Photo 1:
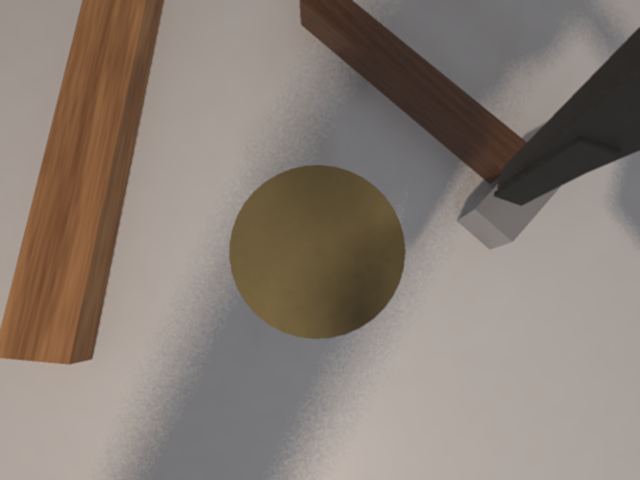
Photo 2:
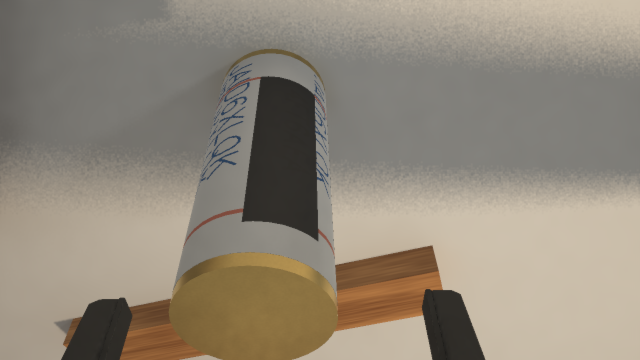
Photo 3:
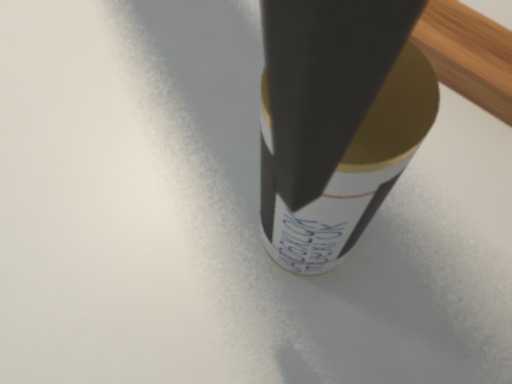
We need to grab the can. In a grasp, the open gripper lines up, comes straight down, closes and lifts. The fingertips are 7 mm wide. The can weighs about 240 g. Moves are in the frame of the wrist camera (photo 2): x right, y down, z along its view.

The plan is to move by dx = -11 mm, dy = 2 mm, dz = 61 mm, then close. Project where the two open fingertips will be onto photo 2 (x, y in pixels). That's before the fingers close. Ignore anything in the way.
(163, 267) and (357, 262)

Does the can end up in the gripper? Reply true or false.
true
